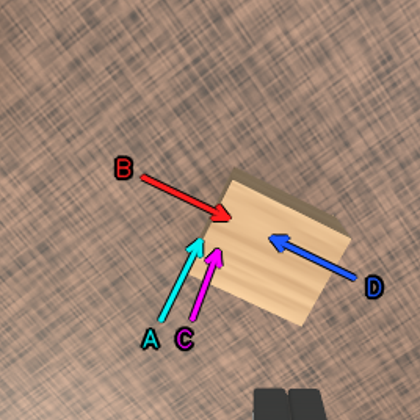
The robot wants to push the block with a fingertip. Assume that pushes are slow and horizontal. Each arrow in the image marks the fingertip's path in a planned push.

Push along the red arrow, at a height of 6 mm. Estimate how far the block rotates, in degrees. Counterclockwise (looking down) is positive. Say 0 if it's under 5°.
0
